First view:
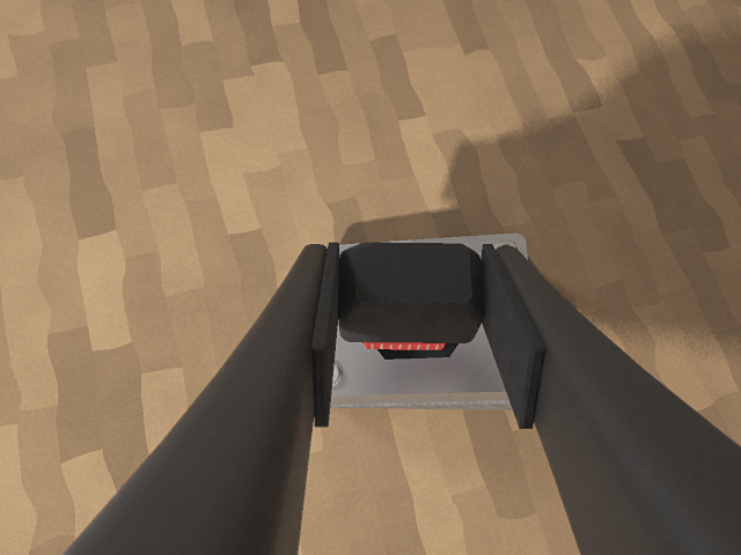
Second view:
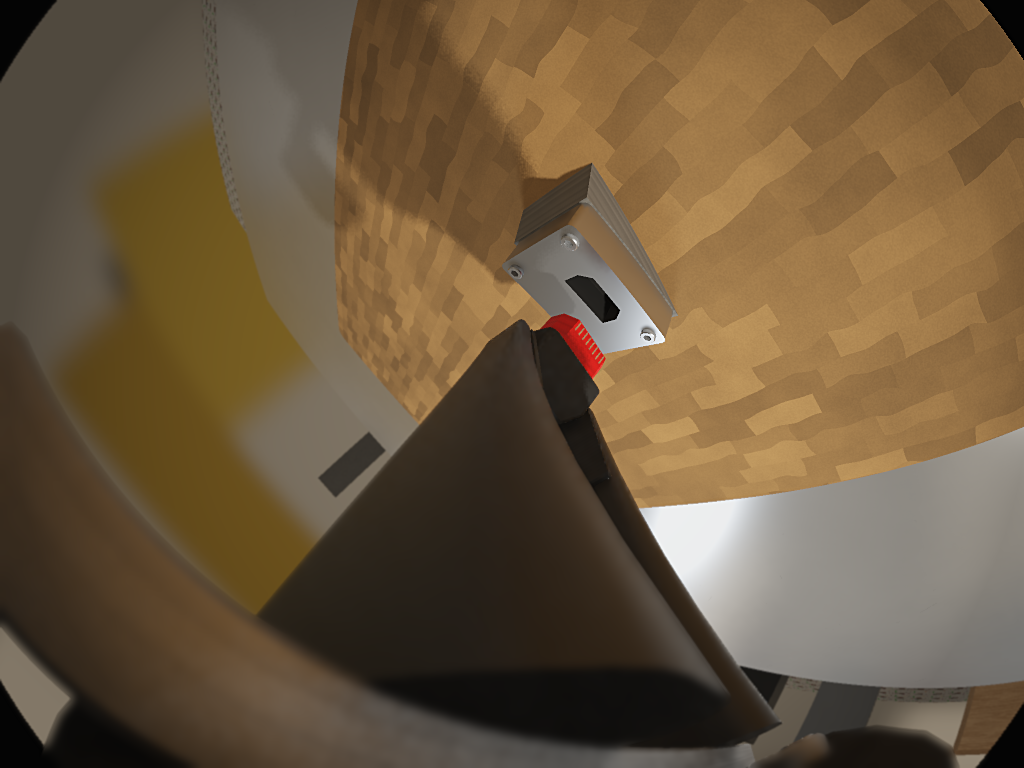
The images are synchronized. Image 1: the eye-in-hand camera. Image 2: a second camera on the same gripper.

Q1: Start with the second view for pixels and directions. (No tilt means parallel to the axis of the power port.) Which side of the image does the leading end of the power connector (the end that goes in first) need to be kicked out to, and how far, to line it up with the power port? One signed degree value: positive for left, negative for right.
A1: 11°
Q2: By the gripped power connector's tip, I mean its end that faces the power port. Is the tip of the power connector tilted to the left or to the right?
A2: The tip is tilted to the right.
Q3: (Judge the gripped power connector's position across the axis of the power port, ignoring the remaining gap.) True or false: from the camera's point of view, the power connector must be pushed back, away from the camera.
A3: True
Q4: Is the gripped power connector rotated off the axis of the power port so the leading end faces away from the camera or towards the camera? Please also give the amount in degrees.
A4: away, 1 degree
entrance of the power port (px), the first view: (416, 335)
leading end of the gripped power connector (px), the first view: (403, 325)
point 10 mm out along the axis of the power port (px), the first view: (412, 325)
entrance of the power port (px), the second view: (595, 298)
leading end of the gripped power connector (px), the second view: (581, 341)
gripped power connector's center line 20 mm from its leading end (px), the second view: (547, 381)
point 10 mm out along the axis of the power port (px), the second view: (586, 317)
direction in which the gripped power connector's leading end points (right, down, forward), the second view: [0.61, -0.68, 0.39]
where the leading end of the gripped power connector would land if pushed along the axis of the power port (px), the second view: (602, 298)
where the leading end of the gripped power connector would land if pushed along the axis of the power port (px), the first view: (412, 346)
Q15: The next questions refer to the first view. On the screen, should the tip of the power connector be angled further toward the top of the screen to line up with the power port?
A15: Yes
